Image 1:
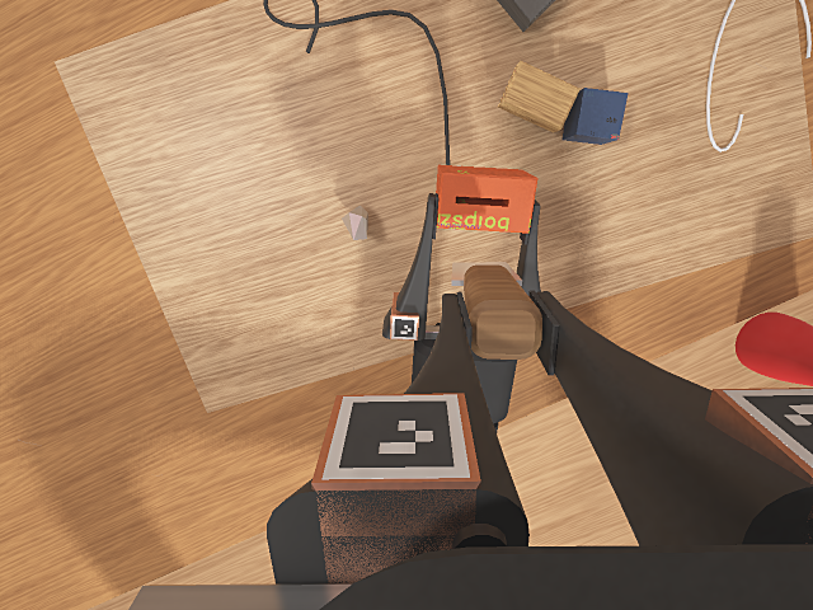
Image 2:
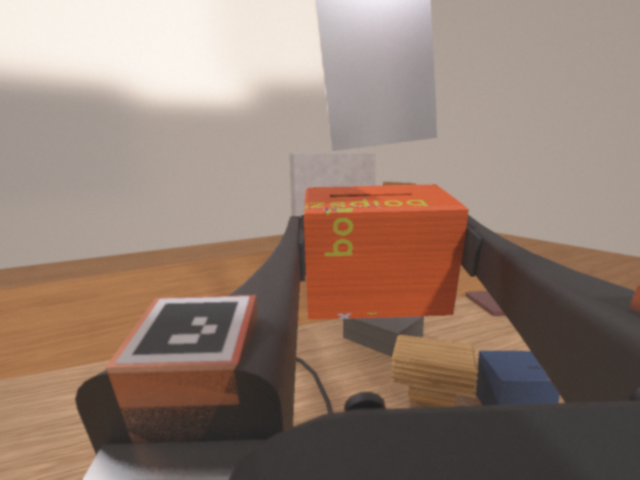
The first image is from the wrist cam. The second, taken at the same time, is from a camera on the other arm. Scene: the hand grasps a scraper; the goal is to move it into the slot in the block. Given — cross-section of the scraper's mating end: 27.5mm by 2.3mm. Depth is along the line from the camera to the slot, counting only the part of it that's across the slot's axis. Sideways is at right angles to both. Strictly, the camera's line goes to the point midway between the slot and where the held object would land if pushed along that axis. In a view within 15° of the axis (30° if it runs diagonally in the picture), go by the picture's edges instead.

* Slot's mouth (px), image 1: (482, 201)
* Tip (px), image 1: (478, 263)
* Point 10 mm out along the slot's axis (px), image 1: (484, 205)
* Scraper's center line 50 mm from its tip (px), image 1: (484, 277)
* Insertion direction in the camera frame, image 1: [0.02, -0.39, 0.92]
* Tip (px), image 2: (384, 144)
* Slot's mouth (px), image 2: (370, 194)
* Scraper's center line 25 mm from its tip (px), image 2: (375, 39)
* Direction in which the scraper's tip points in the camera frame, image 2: [0.13, 0.97, 0.21]
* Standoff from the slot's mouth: 21.2 mm
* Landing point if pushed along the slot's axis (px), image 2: (381, 221)
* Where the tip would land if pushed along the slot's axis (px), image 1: (473, 251)
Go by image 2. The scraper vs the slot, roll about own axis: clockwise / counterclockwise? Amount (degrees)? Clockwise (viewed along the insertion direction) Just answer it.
Counterclockwise, 5 degrees
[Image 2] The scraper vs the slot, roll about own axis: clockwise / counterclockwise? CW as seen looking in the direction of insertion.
Counterclockwise
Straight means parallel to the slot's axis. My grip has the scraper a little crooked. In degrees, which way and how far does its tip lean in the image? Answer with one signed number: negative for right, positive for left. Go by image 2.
-7°
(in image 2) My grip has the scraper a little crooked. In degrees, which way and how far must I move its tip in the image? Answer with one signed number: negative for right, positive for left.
7°
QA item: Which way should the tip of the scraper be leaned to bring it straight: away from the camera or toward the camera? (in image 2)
The tip should be leaned 9° away from the camera.
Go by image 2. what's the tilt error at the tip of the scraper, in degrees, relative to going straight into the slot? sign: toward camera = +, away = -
+9°
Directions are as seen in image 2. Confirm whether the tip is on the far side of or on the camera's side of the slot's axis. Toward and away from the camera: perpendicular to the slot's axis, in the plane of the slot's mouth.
Camera's side
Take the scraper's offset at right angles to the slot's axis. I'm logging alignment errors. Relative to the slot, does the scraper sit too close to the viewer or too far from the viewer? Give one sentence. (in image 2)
It sits too close to the viewer.
